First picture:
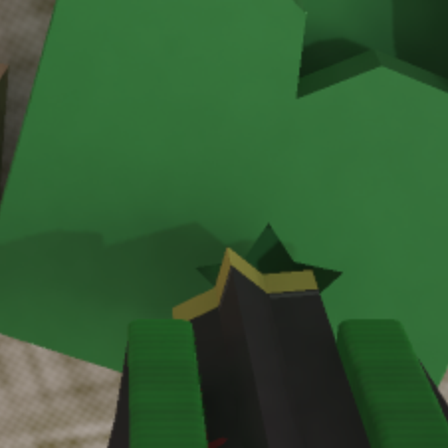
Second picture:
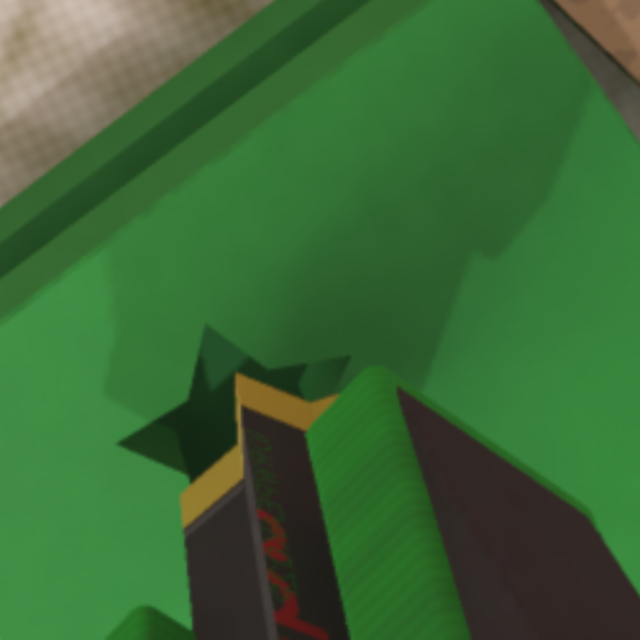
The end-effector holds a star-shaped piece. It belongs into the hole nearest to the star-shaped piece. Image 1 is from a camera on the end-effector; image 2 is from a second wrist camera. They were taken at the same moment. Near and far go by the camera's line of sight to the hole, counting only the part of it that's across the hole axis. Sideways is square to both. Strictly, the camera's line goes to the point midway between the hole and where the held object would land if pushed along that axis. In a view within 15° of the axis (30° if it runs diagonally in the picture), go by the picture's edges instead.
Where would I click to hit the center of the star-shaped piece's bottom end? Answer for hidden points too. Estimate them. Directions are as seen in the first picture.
(246, 303)
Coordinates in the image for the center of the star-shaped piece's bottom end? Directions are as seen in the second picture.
(303, 455)
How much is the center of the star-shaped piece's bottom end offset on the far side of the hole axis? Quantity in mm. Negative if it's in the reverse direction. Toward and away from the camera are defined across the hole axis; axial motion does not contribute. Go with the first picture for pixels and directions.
-2.4
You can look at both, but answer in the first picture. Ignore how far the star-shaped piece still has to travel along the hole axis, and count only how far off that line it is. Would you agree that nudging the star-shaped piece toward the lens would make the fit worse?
Yes
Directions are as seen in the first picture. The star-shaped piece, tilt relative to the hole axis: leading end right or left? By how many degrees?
left, 7°
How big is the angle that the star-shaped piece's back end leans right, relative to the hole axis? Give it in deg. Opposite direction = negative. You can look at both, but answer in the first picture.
+7
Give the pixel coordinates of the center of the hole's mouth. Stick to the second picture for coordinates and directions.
(245, 433)
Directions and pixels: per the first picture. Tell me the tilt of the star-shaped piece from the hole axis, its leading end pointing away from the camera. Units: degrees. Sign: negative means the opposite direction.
-3
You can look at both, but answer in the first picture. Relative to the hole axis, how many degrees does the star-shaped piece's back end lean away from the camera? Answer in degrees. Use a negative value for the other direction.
+3
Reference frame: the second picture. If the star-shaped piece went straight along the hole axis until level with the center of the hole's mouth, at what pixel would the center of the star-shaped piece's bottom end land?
(286, 414)
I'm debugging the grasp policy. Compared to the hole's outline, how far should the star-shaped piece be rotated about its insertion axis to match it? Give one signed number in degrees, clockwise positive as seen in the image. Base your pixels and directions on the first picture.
15°
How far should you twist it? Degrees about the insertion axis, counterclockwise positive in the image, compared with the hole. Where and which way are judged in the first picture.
-15
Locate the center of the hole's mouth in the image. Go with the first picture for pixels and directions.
(268, 290)
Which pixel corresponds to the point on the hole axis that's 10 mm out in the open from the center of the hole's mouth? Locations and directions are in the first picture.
(271, 330)
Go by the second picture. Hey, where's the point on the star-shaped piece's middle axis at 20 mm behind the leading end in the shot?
(339, 623)
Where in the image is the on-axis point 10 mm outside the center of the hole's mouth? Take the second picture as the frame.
(269, 498)
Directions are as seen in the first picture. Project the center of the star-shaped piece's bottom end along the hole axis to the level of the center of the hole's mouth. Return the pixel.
(245, 278)
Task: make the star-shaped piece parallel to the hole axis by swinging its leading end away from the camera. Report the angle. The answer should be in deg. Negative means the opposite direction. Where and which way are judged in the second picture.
+2
